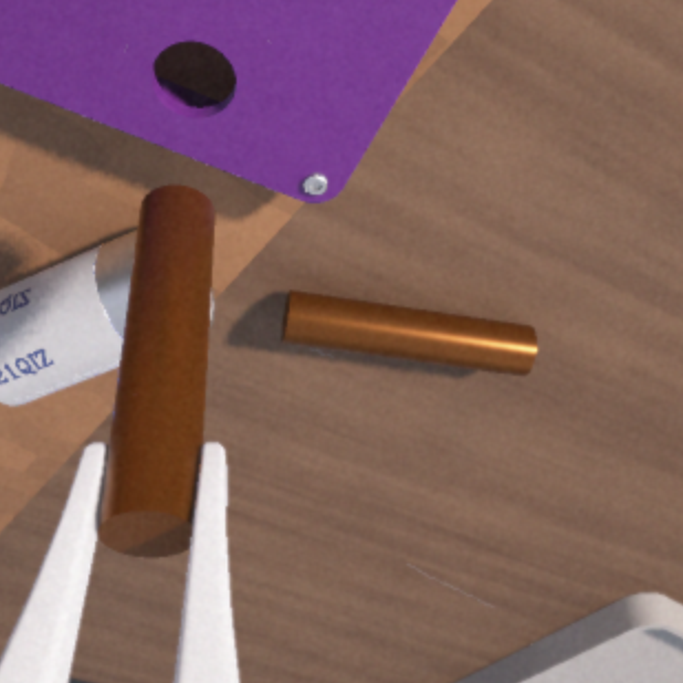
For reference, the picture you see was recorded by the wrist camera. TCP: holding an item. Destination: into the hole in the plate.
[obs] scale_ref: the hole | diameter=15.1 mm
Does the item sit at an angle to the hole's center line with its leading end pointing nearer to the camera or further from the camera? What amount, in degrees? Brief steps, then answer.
If it were straight, the item would be seen about 38° from end-on
It's seen about 43° from end-on
Its tail end leans 43 - 38 = 5° further from the camera, so its leading end points nearer to the camera
So: nearer, 5°
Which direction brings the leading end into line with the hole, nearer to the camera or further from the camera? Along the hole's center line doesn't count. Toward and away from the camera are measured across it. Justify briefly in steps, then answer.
Leading end at x=177, y=212, hole at x=193, y=80
Gap along the axis ≈ 23.4 mm
Pushed straight in, it lands at x=192, y=136
Its miss has a component of 55.0 px further from the camera
Scale that way ≈ 4.8 px/mm
Offset = 55.0 / 4.8 = 11.5 mm
So: nearer
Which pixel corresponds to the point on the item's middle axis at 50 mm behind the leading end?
x=153, y=474
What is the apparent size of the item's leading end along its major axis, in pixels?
76 px
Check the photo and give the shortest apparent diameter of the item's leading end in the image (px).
54 px
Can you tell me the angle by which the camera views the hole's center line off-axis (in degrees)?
30°
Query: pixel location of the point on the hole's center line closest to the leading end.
x=179, y=154
